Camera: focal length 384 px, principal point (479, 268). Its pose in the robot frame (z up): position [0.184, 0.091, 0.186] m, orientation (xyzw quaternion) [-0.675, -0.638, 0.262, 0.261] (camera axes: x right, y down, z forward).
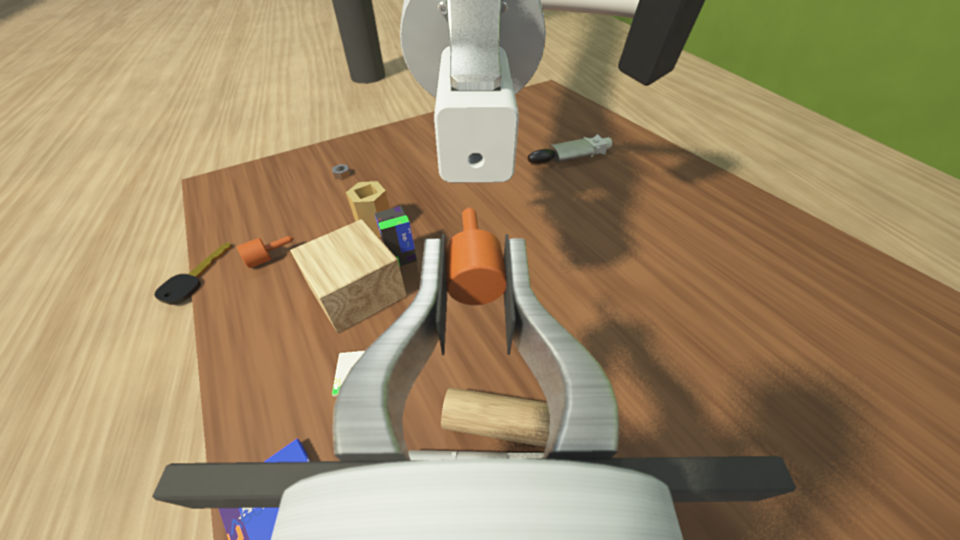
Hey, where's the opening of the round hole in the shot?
(475, 160)

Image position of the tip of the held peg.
(468, 208)

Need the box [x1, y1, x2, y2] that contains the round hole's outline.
[468, 153, 483, 166]

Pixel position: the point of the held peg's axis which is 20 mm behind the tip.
(473, 251)

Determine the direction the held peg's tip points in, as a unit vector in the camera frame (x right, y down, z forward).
[-0.09, -0.73, 0.68]

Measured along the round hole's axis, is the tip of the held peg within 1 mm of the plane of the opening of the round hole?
no

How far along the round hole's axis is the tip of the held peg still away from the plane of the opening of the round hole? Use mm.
25.9 mm

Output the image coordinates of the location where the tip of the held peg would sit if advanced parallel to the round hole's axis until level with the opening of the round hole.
(468, 165)

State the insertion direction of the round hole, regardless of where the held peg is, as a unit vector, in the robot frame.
[-1.00, 0.03, 0.01]

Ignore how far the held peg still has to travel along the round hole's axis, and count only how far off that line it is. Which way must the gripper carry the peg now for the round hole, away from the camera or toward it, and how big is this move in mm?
Toward the camera, 2.0 mm.

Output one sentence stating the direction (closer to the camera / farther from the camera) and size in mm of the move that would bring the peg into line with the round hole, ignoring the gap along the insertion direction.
Move it 2.0 mm closer to the camera.

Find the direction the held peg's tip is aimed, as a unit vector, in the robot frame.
[-1.00, -0.04, 0.01]

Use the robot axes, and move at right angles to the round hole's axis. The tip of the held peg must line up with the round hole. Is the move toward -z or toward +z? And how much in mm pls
2.0 mm +z

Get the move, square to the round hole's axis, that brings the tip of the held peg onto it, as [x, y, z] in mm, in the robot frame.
[0.1, 2.8, 2.0]
